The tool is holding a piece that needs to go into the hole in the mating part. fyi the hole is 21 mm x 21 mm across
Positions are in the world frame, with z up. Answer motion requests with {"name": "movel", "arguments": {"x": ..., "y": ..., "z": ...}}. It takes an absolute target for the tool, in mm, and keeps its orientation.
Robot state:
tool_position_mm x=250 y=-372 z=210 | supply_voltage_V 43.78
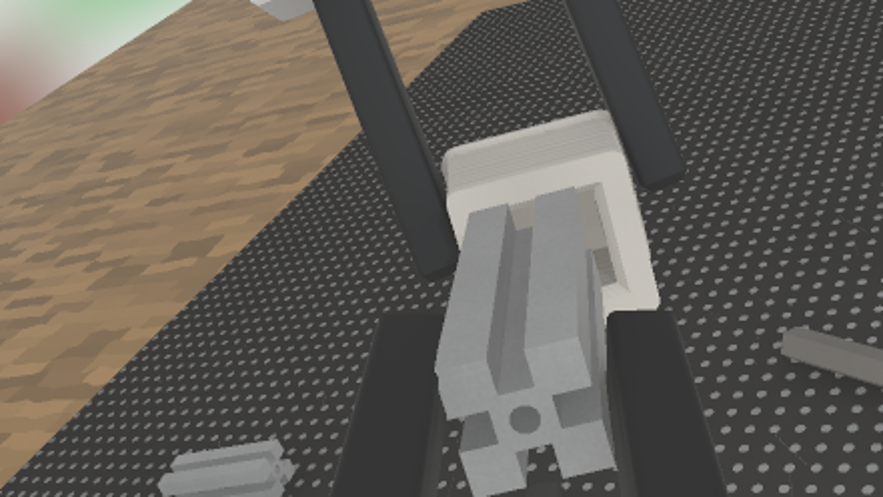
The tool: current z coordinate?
210 mm
